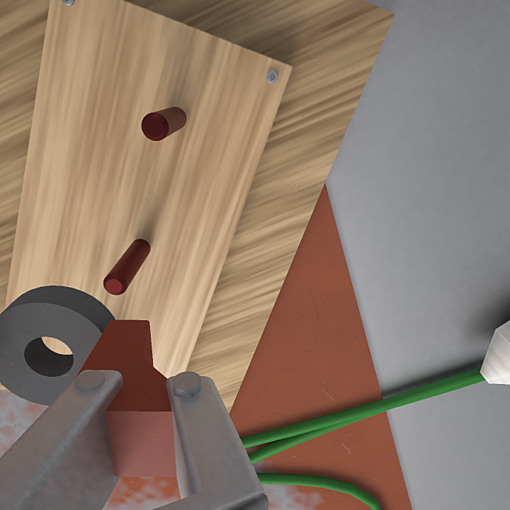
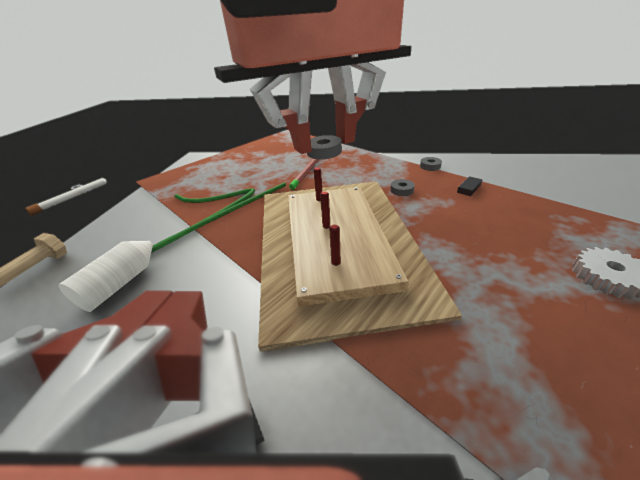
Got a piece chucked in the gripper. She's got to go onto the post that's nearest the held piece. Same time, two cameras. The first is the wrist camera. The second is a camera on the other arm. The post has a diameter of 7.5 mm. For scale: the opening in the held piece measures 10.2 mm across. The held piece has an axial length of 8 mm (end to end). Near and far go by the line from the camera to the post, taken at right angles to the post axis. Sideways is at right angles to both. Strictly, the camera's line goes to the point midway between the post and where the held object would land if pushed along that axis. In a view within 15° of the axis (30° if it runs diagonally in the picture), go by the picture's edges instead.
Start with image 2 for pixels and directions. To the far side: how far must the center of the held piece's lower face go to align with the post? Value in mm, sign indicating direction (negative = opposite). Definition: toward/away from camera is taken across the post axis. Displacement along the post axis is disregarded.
+4.3
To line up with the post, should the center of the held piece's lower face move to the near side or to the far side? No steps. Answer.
far side
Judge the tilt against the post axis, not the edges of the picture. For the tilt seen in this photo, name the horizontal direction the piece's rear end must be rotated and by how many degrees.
Right, 1.9°
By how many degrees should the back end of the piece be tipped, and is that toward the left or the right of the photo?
1.9°, toward the right.
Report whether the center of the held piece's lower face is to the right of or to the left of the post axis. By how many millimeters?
2.0 mm right
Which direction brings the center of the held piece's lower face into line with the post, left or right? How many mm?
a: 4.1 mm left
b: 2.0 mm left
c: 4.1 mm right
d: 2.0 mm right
b
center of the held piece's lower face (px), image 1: (63, 336)
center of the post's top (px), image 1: (114, 286)
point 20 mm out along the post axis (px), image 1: (91, 319)
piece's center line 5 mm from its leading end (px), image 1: (55, 348)
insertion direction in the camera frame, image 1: [-0.01, -0.37, 0.93]
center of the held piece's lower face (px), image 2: (324, 152)
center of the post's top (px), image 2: (324, 192)
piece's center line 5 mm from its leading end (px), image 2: (323, 145)
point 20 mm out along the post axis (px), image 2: (322, 170)
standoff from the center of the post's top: 35.7 mm
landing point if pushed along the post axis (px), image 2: (327, 195)
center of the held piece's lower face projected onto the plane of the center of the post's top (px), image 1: (112, 272)
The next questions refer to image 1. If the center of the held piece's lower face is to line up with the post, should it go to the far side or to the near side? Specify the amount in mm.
3.7 mm to the far side
